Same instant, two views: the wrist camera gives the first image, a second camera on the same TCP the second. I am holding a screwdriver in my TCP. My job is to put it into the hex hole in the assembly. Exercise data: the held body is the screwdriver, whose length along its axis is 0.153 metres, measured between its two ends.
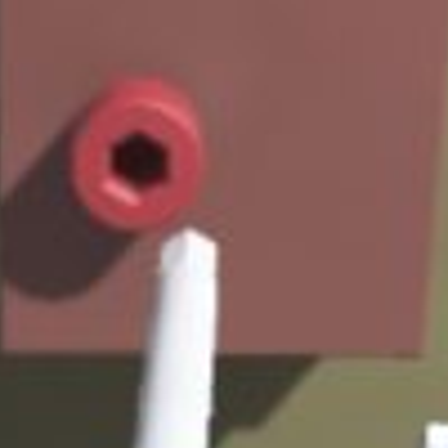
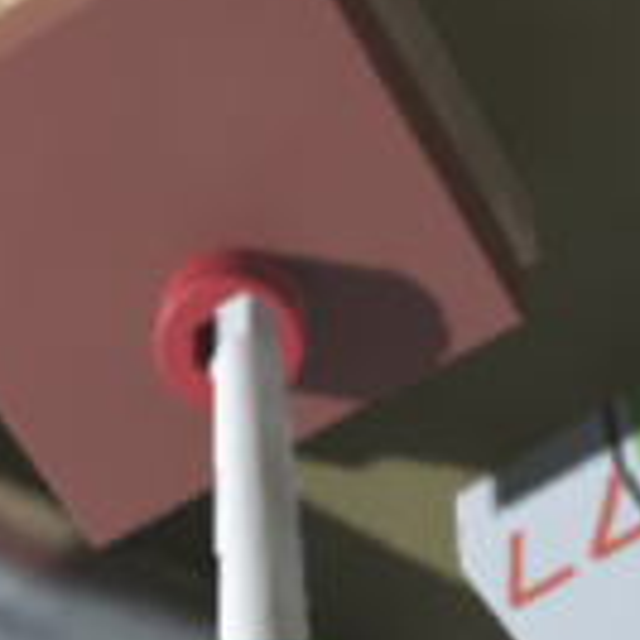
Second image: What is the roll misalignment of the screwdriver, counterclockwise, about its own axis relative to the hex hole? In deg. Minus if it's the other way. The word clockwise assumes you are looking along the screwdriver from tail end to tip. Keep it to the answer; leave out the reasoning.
1
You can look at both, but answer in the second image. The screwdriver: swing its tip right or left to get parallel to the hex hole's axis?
Right
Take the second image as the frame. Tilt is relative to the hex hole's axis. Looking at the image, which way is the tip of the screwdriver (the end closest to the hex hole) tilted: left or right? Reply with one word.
left
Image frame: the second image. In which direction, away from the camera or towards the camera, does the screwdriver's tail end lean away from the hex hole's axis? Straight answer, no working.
Away
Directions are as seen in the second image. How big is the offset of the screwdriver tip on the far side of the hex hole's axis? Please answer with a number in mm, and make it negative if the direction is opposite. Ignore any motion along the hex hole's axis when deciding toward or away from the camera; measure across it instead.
-8.8
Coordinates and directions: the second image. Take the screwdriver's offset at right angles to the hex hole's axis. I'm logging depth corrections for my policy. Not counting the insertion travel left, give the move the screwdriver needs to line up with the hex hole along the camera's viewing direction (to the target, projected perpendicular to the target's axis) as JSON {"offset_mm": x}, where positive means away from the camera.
{"offset_mm": 8.8}
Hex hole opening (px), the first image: (136, 167)
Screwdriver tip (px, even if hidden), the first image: (188, 257)
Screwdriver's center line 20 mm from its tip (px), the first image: (181, 324)
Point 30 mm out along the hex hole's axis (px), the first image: (139, 251)
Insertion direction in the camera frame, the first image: [0.00, -0.53, 0.85]
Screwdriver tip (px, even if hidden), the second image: (247, 321)
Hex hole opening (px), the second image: (230, 348)
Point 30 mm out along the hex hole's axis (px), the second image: (215, 470)
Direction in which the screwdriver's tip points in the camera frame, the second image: [-0.01, -0.55, 0.84]
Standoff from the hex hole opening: 13.0 mm
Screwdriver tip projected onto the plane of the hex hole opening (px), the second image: (252, 273)
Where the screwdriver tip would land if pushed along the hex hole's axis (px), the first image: (185, 221)
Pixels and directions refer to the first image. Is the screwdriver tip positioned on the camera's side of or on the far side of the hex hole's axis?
Far side
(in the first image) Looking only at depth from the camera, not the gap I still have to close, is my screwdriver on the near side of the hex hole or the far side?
It's on the far side.
